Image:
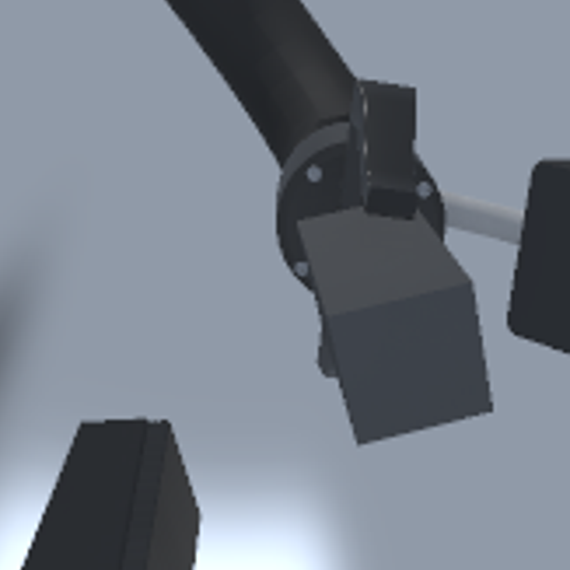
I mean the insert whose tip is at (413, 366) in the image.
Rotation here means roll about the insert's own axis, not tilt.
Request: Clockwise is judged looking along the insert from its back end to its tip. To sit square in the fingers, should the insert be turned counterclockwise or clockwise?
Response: Counterclockwise
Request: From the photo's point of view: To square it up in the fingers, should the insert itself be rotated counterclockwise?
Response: No
